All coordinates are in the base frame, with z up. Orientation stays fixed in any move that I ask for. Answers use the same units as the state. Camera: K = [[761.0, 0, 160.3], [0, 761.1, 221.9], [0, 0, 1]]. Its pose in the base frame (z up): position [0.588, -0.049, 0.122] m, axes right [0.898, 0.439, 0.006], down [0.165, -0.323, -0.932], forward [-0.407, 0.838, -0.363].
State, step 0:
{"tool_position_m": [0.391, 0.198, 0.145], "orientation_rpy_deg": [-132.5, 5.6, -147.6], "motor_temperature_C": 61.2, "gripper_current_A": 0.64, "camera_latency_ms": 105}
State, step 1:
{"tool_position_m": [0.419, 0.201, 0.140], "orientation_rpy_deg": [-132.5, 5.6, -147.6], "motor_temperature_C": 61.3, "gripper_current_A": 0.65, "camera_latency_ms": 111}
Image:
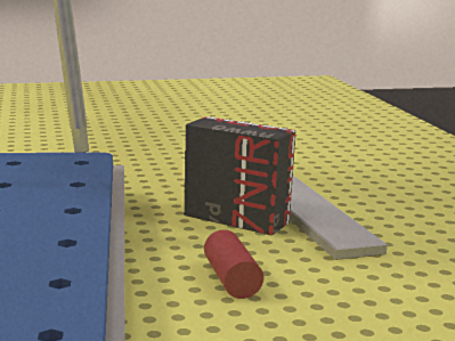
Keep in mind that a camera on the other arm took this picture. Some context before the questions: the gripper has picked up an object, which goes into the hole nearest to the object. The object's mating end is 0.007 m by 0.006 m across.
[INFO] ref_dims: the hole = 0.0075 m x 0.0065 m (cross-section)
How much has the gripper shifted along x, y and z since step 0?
[0.028, 0.003, -0.005]

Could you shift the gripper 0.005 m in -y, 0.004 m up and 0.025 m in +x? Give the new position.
[0.444, 0.196, 0.144]
